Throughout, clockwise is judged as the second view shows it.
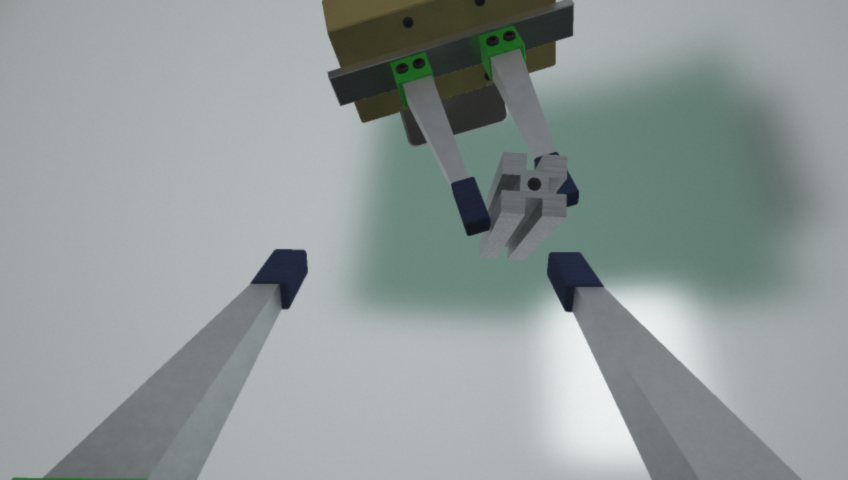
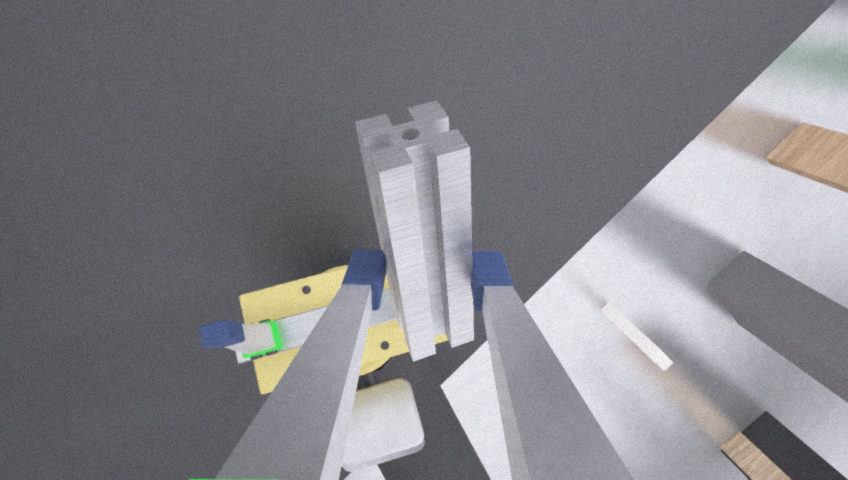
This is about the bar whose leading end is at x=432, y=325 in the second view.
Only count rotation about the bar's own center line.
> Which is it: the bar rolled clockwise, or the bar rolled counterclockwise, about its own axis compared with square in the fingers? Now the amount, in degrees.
counterclockwise, 20 deg
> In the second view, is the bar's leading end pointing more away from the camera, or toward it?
away
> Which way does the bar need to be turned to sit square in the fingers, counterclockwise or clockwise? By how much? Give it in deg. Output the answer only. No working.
clockwise, 20 deg
